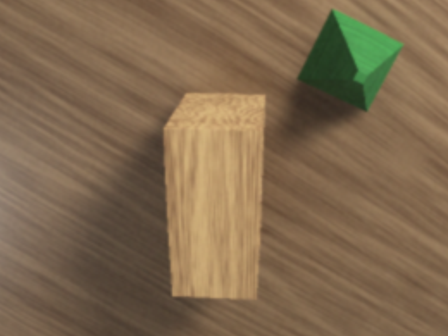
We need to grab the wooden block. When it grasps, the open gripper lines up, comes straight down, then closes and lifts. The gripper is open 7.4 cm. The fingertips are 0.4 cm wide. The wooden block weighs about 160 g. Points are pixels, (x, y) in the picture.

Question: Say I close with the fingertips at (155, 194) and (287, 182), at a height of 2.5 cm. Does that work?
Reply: Yes
